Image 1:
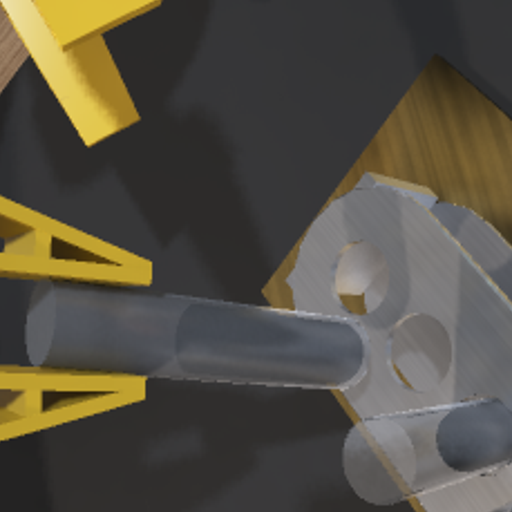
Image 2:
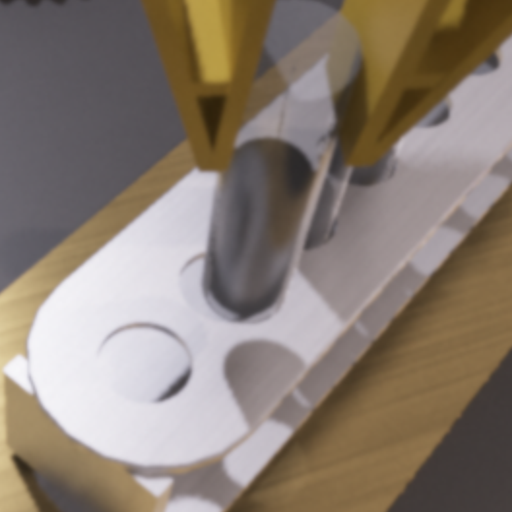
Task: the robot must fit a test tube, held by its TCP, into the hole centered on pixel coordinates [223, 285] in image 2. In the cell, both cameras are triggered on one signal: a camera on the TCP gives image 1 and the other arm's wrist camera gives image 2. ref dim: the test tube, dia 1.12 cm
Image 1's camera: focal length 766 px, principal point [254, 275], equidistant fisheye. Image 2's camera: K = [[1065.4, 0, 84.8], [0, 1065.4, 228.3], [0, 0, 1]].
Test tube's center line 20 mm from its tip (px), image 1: [242, 343]
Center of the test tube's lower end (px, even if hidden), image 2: [243, 287]
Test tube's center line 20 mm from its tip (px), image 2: [260, 212]
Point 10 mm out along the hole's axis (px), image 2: [234, 240]
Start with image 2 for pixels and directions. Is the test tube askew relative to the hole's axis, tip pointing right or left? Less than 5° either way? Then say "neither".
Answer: neither
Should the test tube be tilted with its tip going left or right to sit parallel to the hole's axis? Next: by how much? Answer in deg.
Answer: 1° left
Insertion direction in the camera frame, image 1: [0.70, 0.05, 0.71]
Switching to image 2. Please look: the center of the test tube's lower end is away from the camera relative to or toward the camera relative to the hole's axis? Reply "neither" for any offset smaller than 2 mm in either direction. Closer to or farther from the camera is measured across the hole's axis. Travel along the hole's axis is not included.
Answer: Toward
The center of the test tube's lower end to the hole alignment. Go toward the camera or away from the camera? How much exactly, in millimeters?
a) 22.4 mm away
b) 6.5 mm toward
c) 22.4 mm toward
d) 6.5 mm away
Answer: d
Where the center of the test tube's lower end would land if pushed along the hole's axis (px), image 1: [382, 352]
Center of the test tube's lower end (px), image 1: [348, 354]
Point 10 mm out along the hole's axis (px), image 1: [382, 354]
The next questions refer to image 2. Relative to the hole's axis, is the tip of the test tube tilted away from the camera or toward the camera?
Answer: Away
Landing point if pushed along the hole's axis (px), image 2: [233, 326]
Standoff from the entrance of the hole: 9.1 mm
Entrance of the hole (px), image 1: [417, 352]
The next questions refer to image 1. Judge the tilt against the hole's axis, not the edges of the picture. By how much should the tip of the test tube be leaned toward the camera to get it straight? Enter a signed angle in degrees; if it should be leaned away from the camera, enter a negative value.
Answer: -11°
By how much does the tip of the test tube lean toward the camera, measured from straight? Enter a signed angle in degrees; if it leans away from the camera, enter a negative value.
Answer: 11°
